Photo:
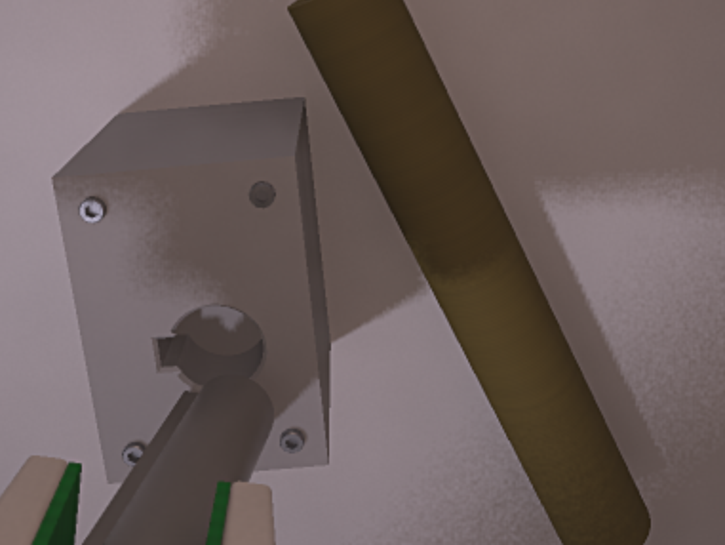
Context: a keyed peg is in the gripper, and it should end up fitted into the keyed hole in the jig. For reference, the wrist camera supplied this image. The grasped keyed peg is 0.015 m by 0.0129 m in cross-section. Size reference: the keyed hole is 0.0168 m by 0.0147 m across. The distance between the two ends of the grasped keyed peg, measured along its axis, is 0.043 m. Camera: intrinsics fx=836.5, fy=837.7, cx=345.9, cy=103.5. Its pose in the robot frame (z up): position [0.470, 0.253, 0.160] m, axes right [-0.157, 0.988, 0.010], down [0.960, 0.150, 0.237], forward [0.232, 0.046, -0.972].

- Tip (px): (234, 412)
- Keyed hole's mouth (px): (216, 350)
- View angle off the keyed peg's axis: 34 degrees
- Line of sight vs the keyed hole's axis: 31 degrees
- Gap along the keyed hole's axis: 3.3 mm
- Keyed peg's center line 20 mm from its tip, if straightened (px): (216, 499)
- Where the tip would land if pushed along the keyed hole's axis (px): (237, 400)
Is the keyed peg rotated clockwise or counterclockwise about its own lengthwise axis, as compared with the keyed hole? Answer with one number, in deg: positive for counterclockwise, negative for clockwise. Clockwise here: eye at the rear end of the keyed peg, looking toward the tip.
-14
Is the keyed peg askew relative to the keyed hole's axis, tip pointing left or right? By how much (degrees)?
10 degrees right
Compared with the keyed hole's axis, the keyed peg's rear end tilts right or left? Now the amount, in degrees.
10 degrees left
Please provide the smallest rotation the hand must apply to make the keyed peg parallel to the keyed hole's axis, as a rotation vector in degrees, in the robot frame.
[-10, 2, 0]
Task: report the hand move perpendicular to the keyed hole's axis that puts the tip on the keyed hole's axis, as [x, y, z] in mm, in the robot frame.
[-8.4, -4.3, 0.0]
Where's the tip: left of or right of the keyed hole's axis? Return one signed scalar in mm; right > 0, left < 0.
5.0
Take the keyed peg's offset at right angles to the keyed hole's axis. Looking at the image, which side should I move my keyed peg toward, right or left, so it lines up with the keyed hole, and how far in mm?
Left, 5.0 mm
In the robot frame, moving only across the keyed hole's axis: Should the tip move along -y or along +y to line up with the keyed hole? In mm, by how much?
4.3 mm -y
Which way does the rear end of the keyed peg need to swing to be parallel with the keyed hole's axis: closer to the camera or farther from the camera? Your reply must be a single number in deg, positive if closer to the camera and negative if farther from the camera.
-1
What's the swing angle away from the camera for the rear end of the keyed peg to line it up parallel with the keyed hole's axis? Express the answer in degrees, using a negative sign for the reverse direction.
1
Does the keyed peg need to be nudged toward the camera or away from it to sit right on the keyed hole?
Toward it
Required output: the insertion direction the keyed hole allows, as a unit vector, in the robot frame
[0.00, 0.00, -1.00]
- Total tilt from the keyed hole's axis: 10 degrees
